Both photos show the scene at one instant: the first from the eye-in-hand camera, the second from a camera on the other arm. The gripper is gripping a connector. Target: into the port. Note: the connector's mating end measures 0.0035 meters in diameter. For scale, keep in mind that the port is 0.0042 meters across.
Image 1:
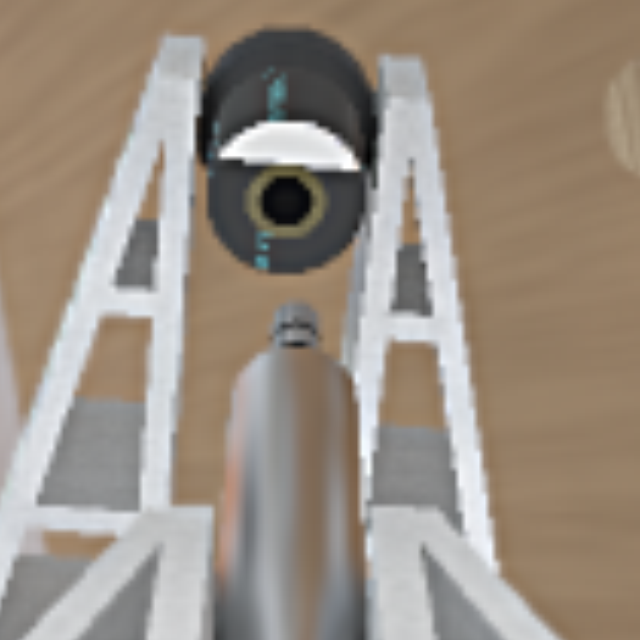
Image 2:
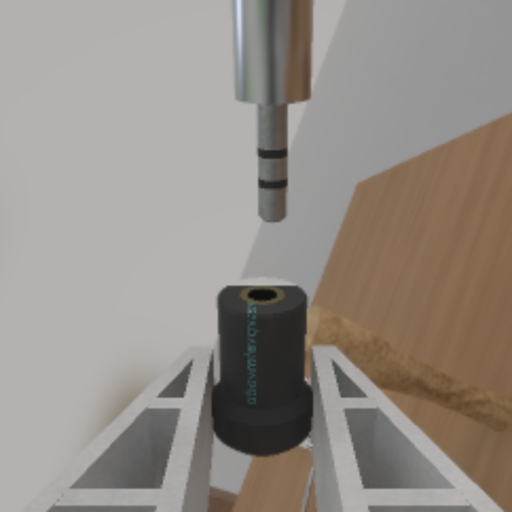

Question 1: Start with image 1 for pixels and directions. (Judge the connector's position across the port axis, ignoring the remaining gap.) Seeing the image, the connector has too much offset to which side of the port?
The right
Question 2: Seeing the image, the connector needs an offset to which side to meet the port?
The left
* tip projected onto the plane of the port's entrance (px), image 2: [271, 309]
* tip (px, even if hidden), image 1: [296, 320]
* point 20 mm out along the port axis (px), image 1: [284, 301]
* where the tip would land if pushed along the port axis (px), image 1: [296, 257]
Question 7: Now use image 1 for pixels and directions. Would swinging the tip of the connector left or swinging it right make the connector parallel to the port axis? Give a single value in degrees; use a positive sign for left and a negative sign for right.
0
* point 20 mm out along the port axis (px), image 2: [262, 147]
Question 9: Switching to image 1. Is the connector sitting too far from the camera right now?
Yes
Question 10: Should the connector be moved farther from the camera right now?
No
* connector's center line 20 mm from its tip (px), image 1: [294, 444]
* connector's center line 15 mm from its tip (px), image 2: [272, 88]
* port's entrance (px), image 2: [262, 294]
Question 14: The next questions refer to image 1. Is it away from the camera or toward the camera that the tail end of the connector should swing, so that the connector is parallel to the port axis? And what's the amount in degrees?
0°
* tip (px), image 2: [272, 219]
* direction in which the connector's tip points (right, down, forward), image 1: [0.02, -0.51, 0.86]
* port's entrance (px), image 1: [286, 201]
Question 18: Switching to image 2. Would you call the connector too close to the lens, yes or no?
Yes
